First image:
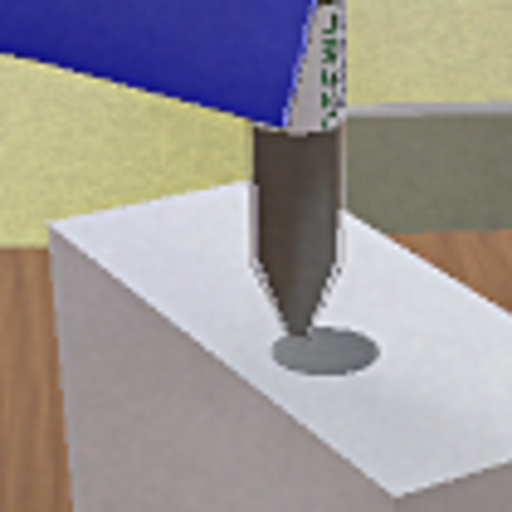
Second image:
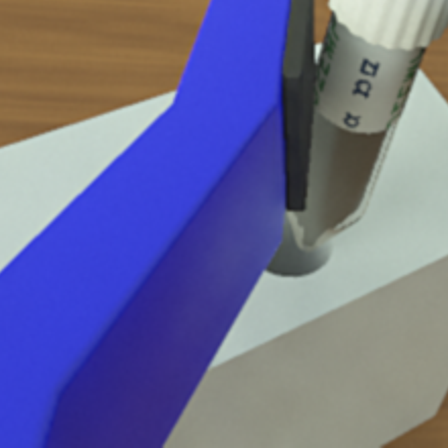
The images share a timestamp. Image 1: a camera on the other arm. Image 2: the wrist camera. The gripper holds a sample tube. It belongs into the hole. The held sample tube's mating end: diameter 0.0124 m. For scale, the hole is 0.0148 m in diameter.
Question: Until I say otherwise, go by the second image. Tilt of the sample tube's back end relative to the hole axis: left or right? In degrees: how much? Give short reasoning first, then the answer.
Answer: Tip at (307, 241)
30 mm back along its center line: (357, 94)
If it were straight, that would be at (360, 95)
The difference has a component of 3.1 px left
At about 7.85 px/mm, that's 3.1 / 7.85 = 0.4 mm
Its back end leans asin(0.4 / 30) = 1° that way, so its tip points right
Answer: 1° left
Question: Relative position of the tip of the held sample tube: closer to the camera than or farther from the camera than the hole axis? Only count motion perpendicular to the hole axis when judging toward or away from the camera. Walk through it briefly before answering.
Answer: The second image: tip at (307, 241), hole at (285, 230)
The first image: tip at (297, 338), hole at (325, 351)
Let g be the gap along the axis, d the offset away from the second image's camera, and s the offset to the right in the second image
s ≈ 3.4 mm
In the second image it looks -0.3 mm out along the axis: 0.62 g + 0.79 d - 0.01 s = -0.3
In the first image it looks 1.6 mm out along the axis: 0.9 g - 0.13 d - 0.42 s = 1.6
Solving: g = 3.0 mm, d = -2.7 mm
Answer: Closer
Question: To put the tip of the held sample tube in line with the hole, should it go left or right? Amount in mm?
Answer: 3.4 mm left
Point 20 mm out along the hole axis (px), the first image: (324, 210)
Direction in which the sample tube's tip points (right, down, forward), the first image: [-0.03, 0.84, 0.55]
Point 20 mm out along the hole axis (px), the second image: (317, 137)
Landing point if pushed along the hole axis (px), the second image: (302, 255)
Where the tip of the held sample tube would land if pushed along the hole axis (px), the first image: (297, 359)
